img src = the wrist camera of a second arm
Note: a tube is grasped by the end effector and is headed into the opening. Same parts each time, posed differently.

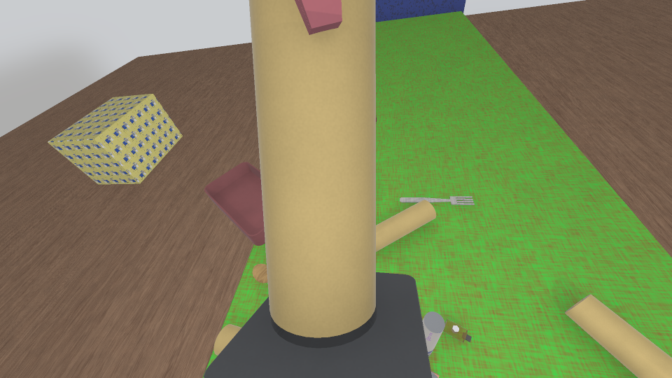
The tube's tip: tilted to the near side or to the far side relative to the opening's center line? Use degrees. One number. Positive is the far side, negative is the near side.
0
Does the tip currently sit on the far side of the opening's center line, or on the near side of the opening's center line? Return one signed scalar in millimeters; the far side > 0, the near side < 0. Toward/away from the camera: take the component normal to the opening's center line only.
0
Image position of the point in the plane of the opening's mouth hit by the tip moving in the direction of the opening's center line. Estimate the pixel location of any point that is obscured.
(323, 307)
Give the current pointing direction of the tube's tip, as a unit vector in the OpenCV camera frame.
[0.02, 0.99, 0.14]

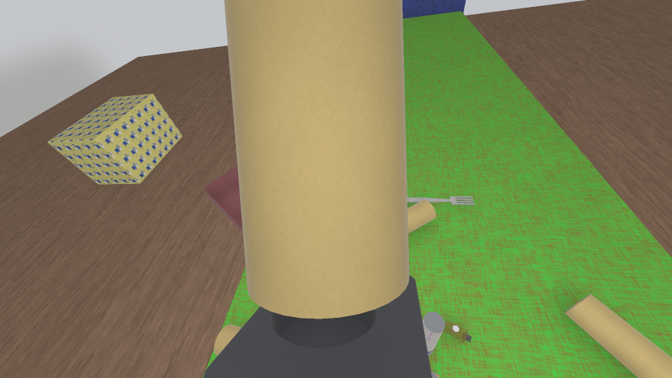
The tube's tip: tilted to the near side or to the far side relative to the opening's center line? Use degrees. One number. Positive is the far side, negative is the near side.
-4
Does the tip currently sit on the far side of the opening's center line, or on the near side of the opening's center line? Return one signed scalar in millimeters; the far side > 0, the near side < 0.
-26
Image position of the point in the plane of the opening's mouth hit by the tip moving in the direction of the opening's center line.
(332, 368)
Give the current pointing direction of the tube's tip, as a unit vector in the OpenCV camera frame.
[0.05, 1.00, 0.08]

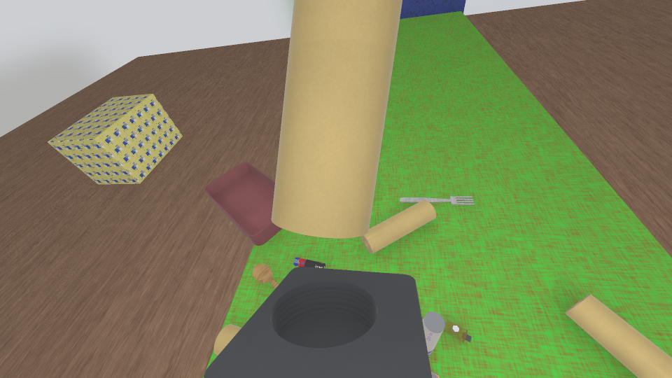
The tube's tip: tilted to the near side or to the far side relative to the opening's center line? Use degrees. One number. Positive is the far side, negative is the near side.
-2
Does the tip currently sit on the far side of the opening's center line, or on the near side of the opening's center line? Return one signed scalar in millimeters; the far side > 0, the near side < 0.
11
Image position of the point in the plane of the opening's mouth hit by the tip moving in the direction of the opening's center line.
(323, 290)
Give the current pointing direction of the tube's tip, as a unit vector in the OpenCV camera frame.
[-0.13, 0.99, 0.10]

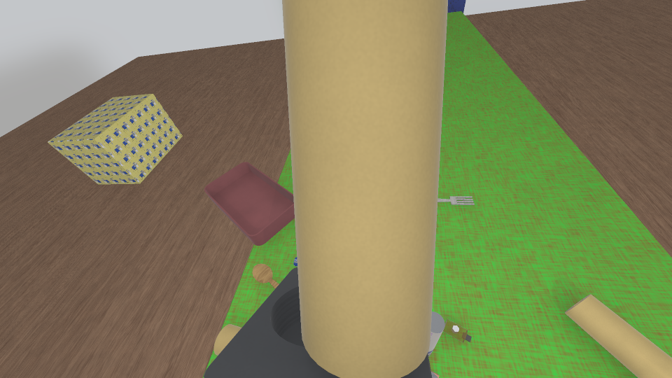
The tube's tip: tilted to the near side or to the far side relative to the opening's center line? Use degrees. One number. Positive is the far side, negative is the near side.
2
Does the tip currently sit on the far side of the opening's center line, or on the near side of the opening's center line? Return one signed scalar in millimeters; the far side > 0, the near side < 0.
-14
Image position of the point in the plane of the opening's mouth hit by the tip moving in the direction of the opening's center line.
(364, 335)
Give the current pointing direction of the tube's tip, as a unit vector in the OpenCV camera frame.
[0.03, 0.98, 0.19]

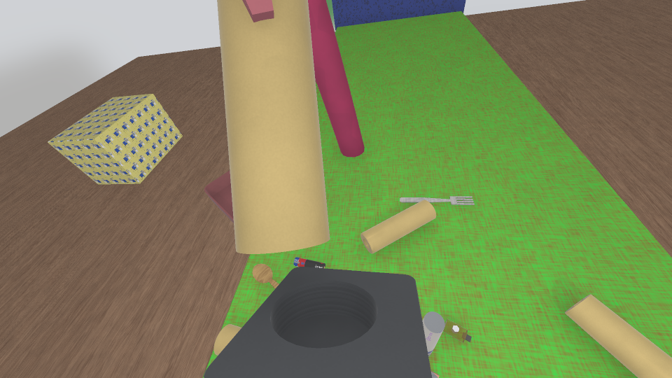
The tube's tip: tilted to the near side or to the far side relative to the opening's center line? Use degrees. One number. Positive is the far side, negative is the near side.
-11
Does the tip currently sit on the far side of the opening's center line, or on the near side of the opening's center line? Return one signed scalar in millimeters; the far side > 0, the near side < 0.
17
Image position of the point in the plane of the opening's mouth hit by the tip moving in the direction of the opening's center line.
(287, 286)
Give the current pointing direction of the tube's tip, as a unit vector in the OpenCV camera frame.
[0.09, 0.99, -0.05]
